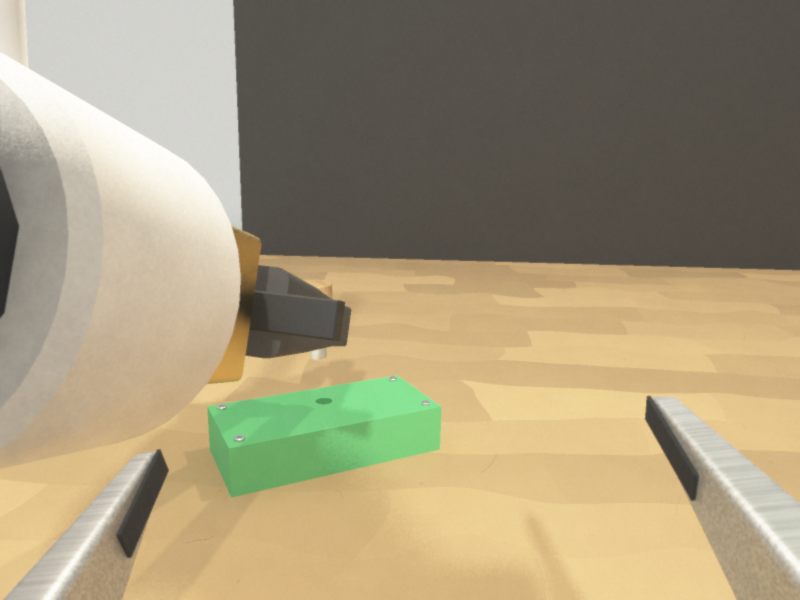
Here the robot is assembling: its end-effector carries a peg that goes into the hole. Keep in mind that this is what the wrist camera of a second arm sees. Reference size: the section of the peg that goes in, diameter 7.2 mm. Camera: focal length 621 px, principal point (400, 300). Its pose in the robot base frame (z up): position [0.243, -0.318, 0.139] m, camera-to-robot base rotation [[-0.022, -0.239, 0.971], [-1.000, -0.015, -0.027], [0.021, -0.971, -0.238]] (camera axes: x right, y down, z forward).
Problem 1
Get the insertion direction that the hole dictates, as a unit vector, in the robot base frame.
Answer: [0.00, 0.00, -1.00]
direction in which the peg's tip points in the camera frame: [0.03, 0.97, 0.23]
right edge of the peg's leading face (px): (327, 356)

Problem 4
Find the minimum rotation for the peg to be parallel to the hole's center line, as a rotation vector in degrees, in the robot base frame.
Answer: [3, -1, 0]

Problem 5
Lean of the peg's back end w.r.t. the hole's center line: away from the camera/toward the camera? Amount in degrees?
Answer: away, 1.0 degrees

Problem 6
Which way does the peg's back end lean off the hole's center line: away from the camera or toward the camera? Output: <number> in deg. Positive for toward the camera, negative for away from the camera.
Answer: -1.0

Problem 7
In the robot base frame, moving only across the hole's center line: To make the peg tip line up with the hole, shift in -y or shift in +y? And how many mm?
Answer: -y, 1.4 mm
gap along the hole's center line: 23.9 mm
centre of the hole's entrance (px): (323, 401)
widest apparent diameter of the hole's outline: 17 px
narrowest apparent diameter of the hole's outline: 7 px

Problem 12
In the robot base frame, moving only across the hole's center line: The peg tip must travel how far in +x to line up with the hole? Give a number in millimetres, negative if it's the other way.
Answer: 5.8

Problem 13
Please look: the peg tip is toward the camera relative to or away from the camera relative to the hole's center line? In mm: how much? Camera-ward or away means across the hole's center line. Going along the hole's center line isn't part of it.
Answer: toward, 5.6 mm

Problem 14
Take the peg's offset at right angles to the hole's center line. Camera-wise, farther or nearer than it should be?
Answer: Nearer
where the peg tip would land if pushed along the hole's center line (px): (319, 405)
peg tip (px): (319, 356)

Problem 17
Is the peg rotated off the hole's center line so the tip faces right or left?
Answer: right

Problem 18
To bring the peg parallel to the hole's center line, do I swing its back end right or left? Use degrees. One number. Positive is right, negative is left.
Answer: 2.8
